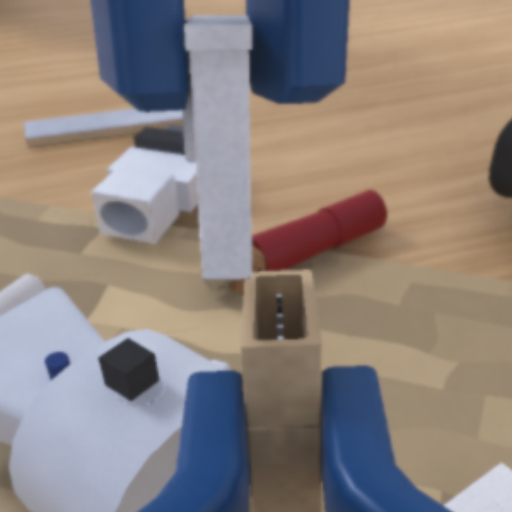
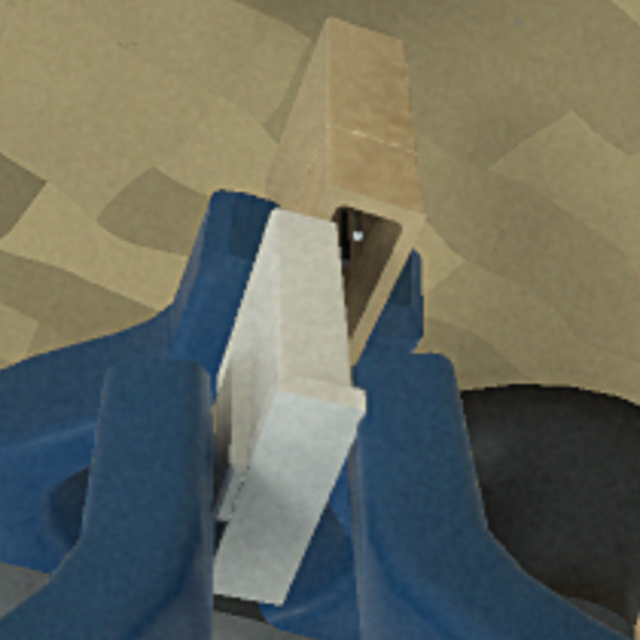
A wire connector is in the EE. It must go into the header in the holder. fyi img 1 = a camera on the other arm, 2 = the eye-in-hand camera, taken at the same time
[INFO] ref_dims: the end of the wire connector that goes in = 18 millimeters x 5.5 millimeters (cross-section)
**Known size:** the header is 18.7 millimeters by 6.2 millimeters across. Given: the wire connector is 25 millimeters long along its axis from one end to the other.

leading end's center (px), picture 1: [227, 252]
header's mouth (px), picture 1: [279, 304]
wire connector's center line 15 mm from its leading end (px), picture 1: [223, 120]
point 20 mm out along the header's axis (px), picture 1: [273, 133]
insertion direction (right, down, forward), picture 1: [0.04, 0.83, 0.55]
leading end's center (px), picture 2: [274, 303]
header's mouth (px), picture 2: [333, 298]
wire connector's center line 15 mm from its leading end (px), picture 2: [277, 417]
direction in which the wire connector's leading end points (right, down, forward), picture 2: [-0.01, -0.63, 0.78]
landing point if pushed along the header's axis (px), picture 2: [277, 262]
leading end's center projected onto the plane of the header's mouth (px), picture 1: [231, 299]
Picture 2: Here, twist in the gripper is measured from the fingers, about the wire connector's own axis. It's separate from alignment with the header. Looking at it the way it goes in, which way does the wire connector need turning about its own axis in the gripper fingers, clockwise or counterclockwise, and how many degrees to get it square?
17° counterclockwise
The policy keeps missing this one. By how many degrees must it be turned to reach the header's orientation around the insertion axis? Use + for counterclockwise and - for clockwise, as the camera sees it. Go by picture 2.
-3°
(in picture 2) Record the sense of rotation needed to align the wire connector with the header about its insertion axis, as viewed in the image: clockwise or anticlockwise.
clockwise
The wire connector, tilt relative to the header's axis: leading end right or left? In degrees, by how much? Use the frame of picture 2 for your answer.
3° left
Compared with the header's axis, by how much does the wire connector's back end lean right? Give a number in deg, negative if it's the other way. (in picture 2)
3
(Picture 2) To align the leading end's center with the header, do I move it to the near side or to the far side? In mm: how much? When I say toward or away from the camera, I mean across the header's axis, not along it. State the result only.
3.7 mm to the far side
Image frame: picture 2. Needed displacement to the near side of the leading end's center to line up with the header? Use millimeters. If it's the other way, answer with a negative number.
-3.7
